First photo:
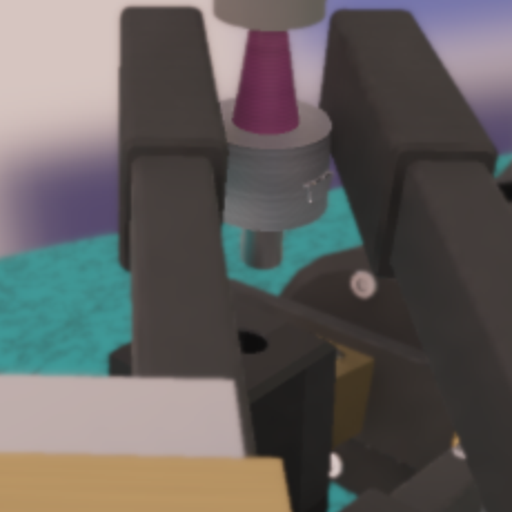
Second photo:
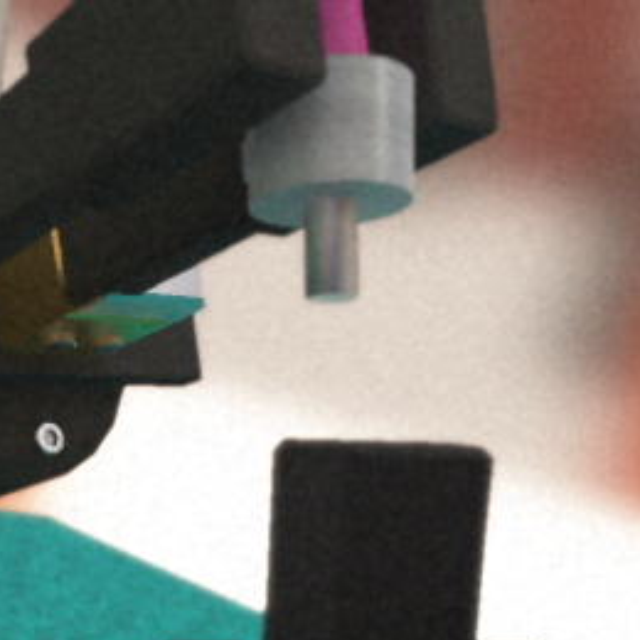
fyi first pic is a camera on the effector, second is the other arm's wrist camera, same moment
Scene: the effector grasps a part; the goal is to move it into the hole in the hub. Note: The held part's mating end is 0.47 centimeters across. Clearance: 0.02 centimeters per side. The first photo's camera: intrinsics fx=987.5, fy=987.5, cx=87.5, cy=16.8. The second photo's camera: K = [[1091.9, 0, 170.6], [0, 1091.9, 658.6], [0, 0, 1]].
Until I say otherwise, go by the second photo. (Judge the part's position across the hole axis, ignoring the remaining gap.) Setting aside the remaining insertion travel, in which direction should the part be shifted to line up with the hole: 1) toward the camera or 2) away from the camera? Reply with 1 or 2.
1

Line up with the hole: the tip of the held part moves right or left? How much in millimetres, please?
Right, 3 mm

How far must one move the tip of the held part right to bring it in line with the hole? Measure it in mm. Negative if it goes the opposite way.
3

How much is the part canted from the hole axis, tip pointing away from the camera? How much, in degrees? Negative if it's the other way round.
-5

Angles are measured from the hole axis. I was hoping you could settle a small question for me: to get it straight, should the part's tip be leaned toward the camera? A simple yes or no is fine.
No

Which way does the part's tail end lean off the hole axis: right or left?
Left

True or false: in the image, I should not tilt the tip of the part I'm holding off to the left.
False

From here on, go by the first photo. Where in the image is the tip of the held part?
[261, 259]

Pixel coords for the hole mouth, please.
[246, 340]

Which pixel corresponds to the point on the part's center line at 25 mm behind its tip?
[267, 51]

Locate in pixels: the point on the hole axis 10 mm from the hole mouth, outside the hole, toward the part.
[248, 262]

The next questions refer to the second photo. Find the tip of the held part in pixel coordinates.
[331, 299]

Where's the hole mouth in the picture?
[358, 441]

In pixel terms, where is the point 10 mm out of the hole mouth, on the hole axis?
[365, 321]

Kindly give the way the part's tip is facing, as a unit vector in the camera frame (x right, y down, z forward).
[0.03, 0.99, 0.12]

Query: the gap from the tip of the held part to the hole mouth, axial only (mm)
12 mm

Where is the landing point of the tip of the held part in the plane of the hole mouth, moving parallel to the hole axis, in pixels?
[324, 440]

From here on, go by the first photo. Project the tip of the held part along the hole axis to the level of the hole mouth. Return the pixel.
[258, 355]

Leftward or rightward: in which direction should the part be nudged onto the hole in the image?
Leftward

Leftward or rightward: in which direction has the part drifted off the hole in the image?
Rightward
